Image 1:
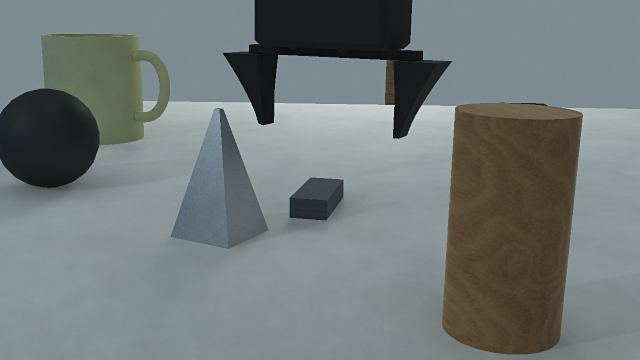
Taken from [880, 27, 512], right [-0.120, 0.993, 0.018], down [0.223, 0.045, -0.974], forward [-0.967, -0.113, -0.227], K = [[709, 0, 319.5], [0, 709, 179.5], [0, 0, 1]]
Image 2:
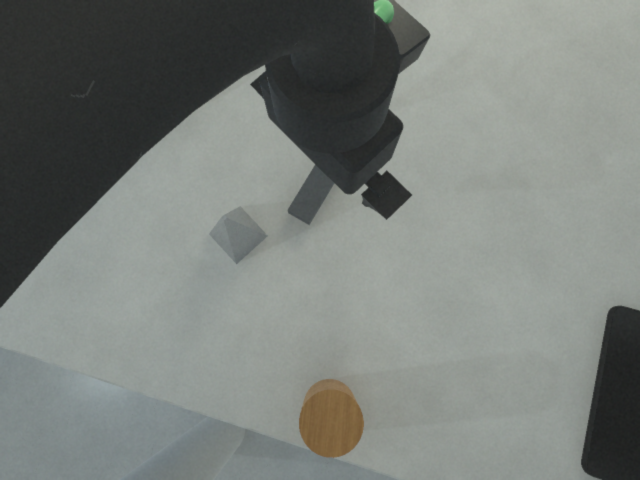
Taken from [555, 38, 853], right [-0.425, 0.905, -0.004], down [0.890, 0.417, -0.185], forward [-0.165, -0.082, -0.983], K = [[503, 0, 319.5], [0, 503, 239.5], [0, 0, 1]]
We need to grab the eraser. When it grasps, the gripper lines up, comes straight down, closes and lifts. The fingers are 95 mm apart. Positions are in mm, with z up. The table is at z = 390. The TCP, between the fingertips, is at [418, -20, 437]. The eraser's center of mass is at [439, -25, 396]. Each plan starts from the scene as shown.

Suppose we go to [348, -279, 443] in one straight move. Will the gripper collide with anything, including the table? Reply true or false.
false

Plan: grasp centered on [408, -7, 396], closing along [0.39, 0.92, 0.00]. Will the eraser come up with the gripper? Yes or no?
No

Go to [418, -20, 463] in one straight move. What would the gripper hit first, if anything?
Nothing

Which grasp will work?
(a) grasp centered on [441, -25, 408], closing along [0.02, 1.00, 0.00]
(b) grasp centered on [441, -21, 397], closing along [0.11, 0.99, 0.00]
(b)

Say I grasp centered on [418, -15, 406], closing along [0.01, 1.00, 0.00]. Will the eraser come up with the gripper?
No.

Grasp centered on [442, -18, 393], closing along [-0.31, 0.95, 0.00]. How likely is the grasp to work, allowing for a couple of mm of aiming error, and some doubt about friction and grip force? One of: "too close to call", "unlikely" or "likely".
likely
